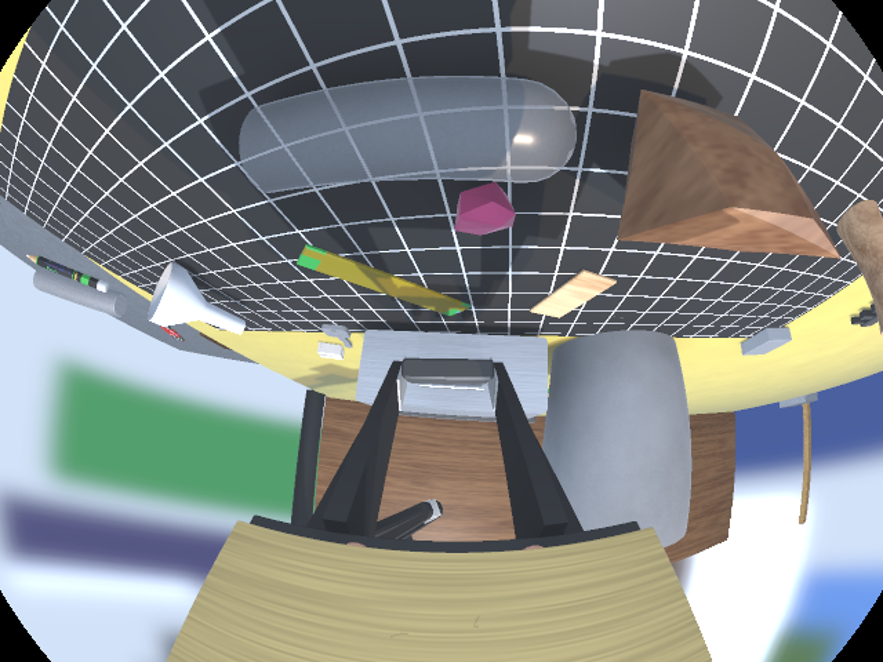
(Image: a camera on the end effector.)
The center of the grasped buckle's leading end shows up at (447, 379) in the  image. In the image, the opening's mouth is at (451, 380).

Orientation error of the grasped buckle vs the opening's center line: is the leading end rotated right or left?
Left

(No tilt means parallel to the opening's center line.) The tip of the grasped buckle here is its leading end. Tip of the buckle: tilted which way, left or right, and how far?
5.1° to the left

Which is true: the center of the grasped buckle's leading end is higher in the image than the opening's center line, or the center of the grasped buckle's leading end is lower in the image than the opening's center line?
Lower

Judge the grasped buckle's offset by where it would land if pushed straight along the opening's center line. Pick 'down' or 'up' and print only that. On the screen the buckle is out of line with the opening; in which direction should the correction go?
up

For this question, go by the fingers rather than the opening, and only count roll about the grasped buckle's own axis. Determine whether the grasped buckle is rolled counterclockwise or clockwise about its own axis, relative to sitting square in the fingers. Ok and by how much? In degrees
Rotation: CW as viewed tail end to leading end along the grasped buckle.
0.0°

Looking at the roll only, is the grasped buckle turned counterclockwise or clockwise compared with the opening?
Counterclockwise

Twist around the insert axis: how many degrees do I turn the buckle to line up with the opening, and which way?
3.4°, clockwise

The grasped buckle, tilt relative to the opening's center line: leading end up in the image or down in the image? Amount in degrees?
Up, 4.3°

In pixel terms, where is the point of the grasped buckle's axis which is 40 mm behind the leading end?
(448, 368)

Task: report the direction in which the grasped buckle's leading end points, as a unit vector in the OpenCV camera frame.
[0.01, 0.26, 0.97]

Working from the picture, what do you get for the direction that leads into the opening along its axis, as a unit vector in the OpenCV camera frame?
[0.10, 0.33, 0.94]

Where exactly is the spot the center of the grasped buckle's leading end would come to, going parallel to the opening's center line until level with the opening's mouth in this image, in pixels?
(448, 382)

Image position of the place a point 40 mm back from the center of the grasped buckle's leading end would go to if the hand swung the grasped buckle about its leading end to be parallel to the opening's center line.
(439, 361)

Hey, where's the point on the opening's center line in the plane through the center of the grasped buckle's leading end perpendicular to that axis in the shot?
(450, 376)
